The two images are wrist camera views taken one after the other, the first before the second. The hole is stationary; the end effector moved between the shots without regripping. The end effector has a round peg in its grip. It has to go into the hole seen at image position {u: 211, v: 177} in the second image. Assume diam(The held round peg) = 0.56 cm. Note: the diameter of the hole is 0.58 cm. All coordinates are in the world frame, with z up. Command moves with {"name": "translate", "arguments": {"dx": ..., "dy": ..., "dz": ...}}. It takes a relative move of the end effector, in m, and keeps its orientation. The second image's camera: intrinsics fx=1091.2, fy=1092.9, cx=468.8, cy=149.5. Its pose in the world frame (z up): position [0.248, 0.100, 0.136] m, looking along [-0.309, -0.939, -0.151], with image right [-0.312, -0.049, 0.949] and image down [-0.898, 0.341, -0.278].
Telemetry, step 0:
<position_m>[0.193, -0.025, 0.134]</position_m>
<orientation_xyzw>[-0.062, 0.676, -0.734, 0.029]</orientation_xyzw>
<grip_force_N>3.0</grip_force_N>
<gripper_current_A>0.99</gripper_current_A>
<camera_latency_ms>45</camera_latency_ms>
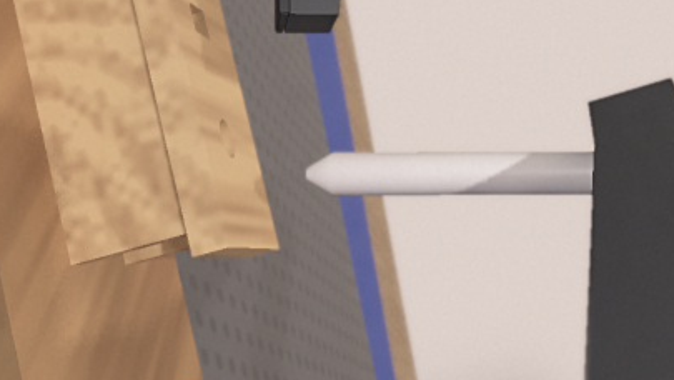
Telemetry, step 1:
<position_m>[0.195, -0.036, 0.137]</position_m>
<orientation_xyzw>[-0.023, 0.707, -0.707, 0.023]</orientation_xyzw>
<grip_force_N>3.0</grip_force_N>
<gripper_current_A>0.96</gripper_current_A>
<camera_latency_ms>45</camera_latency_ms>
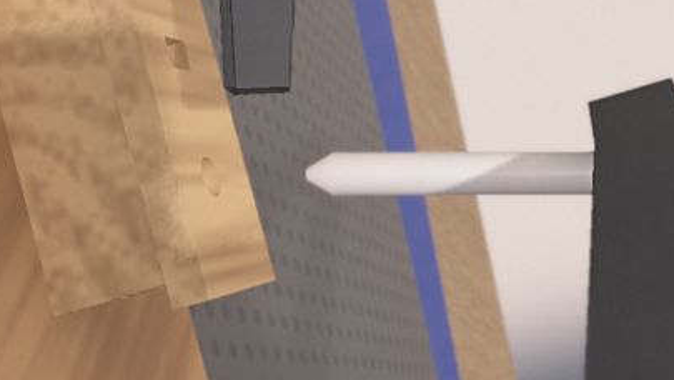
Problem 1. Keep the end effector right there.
{"name": "translate", "arguments": {"dx": 0.000, "dy": 0.000, "dz": 0.000}}
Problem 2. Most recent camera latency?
45 ms
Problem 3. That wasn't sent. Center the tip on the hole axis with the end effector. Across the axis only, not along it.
{"name": "translate", "arguments": {"dx": 0.000, "dy": -0.011, "dz": 0.000}}
